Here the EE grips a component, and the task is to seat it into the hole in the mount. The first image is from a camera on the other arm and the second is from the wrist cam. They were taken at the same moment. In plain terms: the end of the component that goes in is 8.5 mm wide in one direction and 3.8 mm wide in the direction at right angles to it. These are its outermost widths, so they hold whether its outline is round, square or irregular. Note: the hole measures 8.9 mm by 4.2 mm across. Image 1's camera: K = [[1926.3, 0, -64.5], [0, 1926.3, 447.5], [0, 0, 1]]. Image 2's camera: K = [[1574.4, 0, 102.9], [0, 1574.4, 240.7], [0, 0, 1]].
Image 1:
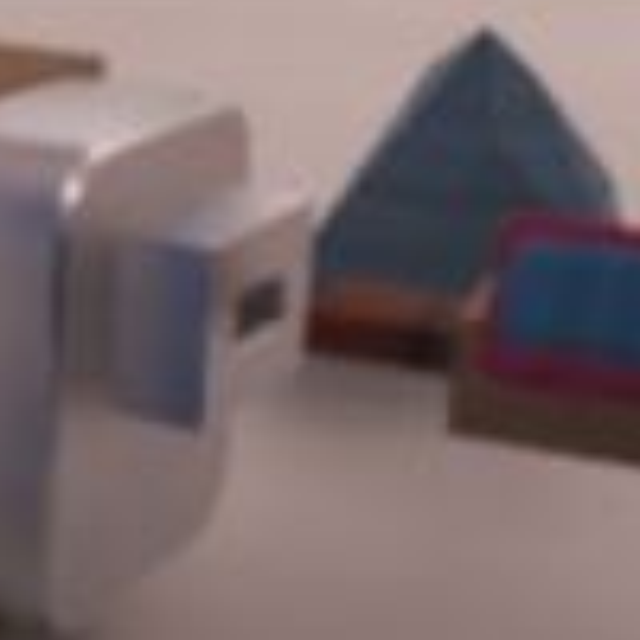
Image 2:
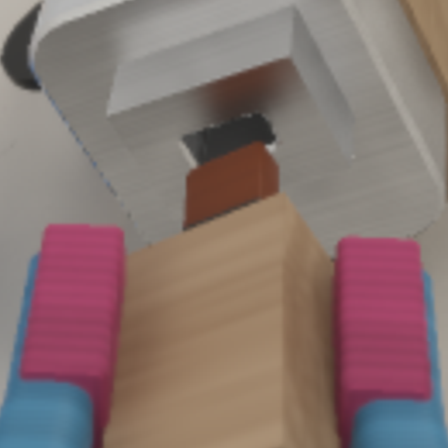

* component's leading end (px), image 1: [319, 314]
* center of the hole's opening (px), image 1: [260, 311]
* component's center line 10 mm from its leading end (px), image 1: [441, 333]
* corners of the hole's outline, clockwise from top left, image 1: [239, 300], [284, 273], [280, 321], [236, 350]
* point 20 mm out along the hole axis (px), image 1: [500, 356]
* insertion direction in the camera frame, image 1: [-0.84, -0.21, 0.50]
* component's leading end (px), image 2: [232, 168]
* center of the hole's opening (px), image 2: [228, 142]
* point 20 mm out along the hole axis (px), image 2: [208, 286]
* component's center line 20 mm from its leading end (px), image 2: [226, 313]
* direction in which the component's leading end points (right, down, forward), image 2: [0.09, -0.67, 0.74]
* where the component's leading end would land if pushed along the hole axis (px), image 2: [236, 137]
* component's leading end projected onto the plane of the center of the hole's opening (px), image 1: [266, 304]
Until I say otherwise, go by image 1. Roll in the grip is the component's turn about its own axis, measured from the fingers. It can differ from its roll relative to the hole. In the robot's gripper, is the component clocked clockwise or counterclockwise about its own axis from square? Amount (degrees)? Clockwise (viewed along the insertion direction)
31° counterclockwise
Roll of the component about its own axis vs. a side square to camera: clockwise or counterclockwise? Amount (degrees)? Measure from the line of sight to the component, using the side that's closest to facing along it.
Can't tell exactly from this view: somewhere between 1° counterclockwise and 30° counterclockwise. I'd look again from closer, or from another side.
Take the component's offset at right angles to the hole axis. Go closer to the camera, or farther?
Closer.
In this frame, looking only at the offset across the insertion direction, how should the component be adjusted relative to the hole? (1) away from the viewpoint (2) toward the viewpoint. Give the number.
2
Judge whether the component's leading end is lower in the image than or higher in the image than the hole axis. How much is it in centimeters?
0.1 cm higher
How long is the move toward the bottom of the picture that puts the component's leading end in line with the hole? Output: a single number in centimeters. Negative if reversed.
+0.1
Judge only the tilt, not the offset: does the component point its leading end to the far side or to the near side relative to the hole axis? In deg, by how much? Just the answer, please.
4° to the near side
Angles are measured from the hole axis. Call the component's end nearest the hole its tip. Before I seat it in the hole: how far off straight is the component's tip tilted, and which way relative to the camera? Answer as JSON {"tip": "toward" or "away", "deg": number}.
{"tip": "toward", "deg": 4}
